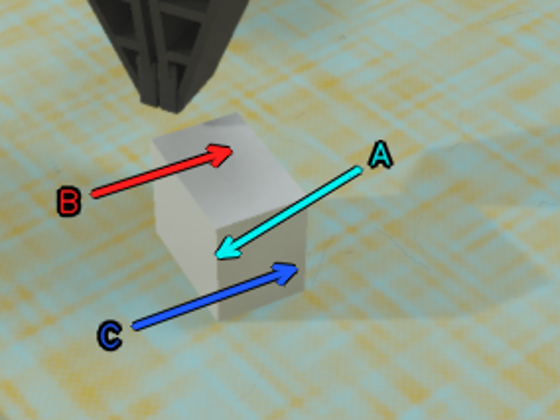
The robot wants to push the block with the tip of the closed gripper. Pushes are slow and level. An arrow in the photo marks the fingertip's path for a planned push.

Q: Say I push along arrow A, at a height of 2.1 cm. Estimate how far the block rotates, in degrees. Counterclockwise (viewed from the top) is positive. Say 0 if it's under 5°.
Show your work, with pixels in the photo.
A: The push goes from (358, 169) to (220, 254).
In the photo, it goes mostly left.
The center of mass is at (227, 215). Projected to the push's height, it's at (227, 200).
The push's line passes below the center of mass.
Pushing left, below the center of mass, turns it clockwise.
Answer: -56
